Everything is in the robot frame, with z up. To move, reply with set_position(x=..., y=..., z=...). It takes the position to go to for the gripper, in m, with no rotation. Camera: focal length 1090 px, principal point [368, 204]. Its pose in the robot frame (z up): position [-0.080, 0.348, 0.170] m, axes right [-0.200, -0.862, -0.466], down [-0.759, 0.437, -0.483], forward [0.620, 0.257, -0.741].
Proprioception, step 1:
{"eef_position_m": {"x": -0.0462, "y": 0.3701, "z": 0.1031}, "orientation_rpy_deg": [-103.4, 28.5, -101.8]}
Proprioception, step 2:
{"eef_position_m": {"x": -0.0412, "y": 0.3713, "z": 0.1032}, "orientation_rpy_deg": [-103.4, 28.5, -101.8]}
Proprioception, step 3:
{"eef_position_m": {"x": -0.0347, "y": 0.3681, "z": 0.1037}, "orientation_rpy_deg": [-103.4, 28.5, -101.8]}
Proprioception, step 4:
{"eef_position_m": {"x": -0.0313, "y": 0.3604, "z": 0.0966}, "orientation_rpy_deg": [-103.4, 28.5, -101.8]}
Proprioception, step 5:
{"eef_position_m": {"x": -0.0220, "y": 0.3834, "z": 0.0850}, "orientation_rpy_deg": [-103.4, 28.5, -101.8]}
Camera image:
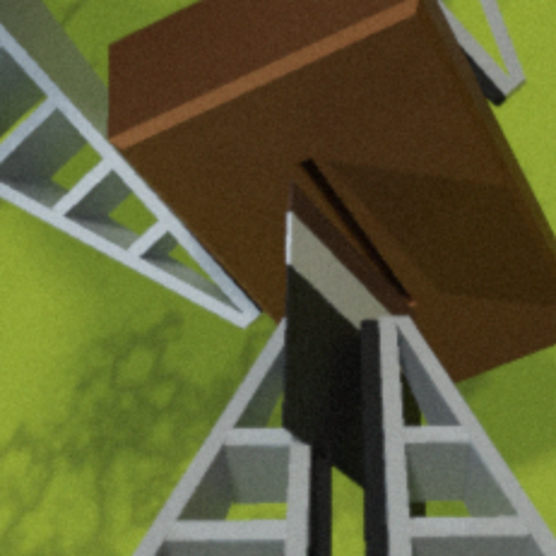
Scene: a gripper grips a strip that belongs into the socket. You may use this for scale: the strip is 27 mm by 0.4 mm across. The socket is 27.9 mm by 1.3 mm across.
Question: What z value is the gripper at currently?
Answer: 0.0850 m
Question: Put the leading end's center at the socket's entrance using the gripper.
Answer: set_position(x=-0.0189, y=0.3834, z=0.0827)
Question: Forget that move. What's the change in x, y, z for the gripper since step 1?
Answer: {"x": 0.0242, "y": 0.0133, "z": -0.0181}
